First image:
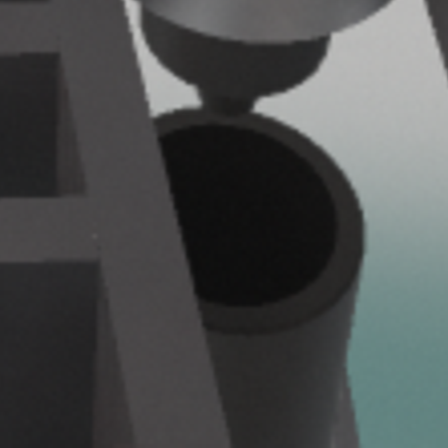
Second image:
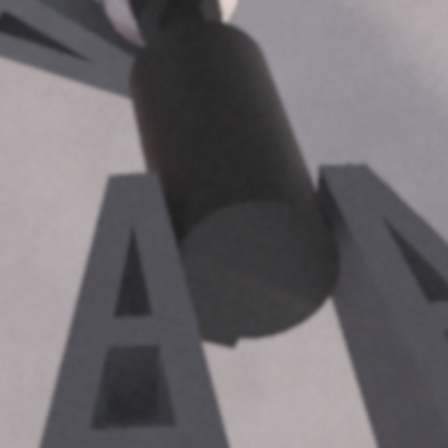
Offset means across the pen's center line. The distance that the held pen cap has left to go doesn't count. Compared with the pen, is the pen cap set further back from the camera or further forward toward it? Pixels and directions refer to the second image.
Further forward
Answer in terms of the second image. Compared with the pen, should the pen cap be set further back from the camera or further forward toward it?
Further back
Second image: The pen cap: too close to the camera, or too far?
Too close
